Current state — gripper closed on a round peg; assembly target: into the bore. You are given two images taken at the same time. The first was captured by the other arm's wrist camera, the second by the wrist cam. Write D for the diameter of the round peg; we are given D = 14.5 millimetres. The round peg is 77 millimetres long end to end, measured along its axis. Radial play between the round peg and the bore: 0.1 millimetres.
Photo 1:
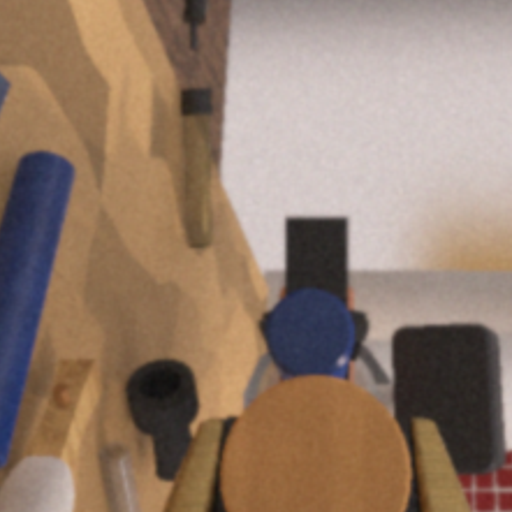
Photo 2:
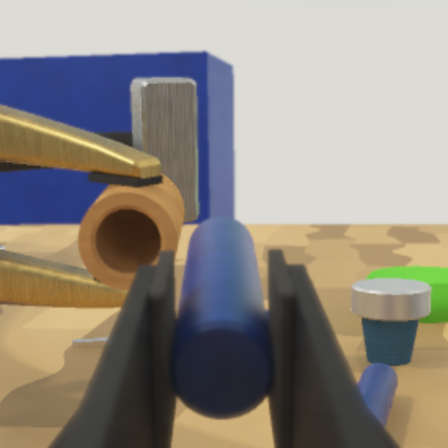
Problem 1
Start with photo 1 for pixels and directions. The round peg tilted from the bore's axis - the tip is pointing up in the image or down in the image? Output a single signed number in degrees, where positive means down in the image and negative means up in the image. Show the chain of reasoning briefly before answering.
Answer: Tip at (309, 332)
50 mm back along its center line: (312, 361)
If it were straight, that would be at (312, 361)
The difference has a component of 0.0 px down in the image
At about 4.94 px/mm, that's 0.0 / 4.94 = 0.0 mm
Its back end leans asin(0.0 / 50) = 0° that way
Answer: 0
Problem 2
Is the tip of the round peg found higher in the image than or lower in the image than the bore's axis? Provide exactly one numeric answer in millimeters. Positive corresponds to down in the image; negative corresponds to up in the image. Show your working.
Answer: Tip at (309, 332), bore at (317, 468)
Gap along the axis ≈ 0.9 mm
Pushed straight in, it lands at (309, 332)
Its miss has a component of 136.5 px up in the image
Scale that way ≈ 6.61 px/mm
Offset = 136.5 / 6.61 = 20.7 mm
Answer: -20.7
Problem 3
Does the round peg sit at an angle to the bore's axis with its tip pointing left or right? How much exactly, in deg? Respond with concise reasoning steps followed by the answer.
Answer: Tip at (309, 332)
50 mm back along its center line: (312, 361)
If it were straight, that would be at (312, 361)
The difference has a component of 0.0 px left
At about 4.85 px/mm, that's 0.0 / 4.85 = 0.0 mm
Its back end leans asin(0.0 / 50) = 0° that way
Answer: 0°
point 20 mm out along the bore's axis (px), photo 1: (317, 467)
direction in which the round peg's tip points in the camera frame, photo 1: [0.00, -0.29, -0.96]
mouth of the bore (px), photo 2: (127, 242)
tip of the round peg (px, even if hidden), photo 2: (221, 248)
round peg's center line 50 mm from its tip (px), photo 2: (221, 314)
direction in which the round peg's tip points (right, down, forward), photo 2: [0.03, -0.30, 0.95]
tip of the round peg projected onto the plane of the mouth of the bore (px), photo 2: (221, 247)
